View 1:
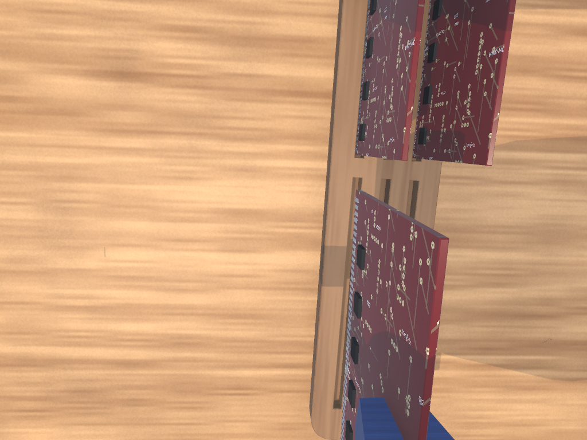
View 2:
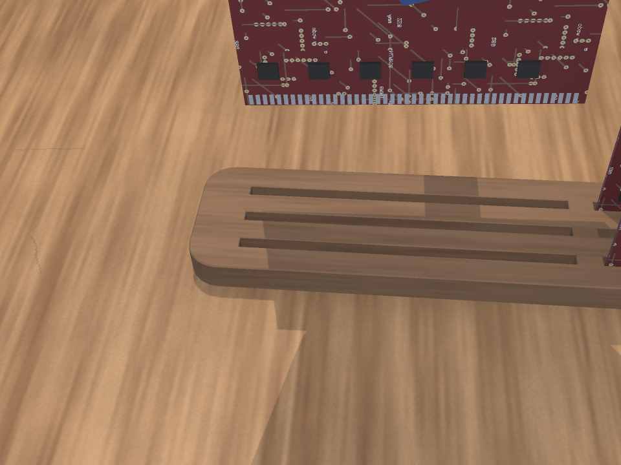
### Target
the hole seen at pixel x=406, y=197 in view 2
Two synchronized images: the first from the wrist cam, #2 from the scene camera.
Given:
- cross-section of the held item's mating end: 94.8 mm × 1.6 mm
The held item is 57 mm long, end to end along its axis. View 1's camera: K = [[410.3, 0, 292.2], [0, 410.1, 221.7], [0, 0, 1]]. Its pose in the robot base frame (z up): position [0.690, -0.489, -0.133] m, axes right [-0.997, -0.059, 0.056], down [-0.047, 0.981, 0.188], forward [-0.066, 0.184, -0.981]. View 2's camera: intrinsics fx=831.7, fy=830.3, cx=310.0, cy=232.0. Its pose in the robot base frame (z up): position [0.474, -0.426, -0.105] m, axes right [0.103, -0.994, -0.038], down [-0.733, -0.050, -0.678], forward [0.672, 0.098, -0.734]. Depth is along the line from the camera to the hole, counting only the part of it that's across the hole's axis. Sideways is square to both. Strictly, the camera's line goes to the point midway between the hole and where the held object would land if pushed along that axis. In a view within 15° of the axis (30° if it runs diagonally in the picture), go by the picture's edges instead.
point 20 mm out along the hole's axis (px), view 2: [409, 147]
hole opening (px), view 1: [346, 299]
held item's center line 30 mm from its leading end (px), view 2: [414, 12]
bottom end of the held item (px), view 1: [349, 337]
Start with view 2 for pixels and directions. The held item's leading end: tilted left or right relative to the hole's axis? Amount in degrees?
right, 1°
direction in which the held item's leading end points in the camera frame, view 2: [0.07, 0.66, 0.75]
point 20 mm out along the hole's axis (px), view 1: [357, 321]
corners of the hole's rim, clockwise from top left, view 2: [253, 186], [565, 200], [566, 208], [252, 194]
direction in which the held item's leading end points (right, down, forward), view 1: [-0.08, -0.21, 0.97]
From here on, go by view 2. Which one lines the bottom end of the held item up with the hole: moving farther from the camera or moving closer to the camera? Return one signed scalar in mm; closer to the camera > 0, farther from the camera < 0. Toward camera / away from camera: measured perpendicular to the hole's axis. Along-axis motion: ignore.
5.3
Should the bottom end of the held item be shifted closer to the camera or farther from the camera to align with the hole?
closer
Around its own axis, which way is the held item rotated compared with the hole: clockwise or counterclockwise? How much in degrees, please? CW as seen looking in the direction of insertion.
counterclockwise, 2°
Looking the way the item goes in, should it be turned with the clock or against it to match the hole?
With it
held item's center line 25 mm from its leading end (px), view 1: [370, 384]
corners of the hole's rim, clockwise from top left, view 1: [352, 179], [362, 179], [341, 407], [333, 407]
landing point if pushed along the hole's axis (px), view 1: [333, 299]
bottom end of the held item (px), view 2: [411, 103]
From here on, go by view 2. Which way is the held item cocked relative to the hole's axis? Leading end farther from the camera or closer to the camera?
farther
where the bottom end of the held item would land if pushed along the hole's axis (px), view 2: [406, 185]
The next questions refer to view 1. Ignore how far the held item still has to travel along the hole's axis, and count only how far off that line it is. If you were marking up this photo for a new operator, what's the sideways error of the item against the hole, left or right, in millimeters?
Left, 4.8 mm
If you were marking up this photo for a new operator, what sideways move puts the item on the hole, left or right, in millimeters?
Right, 4.8 mm
